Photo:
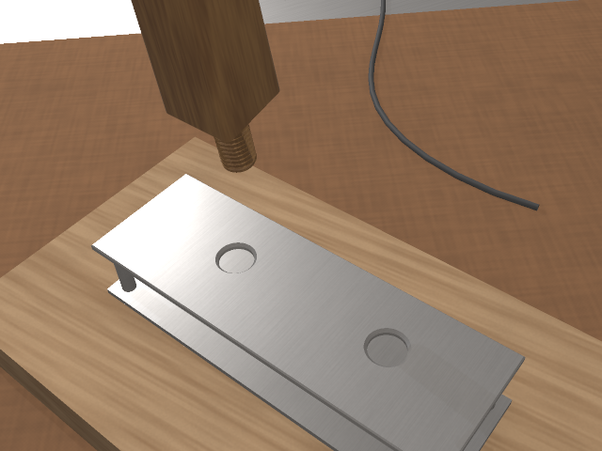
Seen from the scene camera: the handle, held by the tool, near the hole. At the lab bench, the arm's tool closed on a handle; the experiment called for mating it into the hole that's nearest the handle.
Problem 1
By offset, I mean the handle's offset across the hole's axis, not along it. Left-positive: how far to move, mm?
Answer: 5 mm
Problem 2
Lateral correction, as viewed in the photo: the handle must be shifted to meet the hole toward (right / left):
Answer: Left
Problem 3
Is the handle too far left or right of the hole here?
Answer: right
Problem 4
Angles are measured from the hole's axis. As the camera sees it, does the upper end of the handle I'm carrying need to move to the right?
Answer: Yes
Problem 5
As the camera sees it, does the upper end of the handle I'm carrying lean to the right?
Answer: No
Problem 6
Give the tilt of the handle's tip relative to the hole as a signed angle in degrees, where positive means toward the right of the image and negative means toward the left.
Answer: +5°
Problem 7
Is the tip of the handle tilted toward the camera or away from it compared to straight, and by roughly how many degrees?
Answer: Away from the camera, 8°
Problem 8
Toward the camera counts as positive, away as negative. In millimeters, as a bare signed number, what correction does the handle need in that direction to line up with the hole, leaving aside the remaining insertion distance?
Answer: -3
